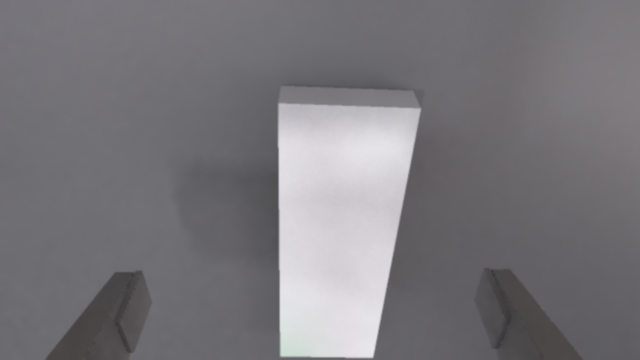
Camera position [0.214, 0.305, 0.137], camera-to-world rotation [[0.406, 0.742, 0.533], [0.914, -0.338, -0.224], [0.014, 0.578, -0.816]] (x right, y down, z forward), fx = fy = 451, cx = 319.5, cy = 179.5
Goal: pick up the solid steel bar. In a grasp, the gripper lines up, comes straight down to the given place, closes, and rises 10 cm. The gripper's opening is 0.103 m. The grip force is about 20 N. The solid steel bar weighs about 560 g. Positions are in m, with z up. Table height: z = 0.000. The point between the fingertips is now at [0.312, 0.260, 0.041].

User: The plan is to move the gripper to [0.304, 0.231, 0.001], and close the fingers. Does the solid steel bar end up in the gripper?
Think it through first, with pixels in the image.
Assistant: Open fingertips: [103, 215] and [369, 214]
Their height above the table: 0.001 m
Way in: a finger hits the solid steel bar at [378, 220].
Answer: No.

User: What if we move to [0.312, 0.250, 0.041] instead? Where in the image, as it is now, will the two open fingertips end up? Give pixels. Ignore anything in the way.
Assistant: [120, 295] and [446, 292]

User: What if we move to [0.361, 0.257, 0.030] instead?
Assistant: [225, 345] and [489, 343]

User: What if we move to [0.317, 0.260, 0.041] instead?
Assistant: [157, 295] and [481, 292]
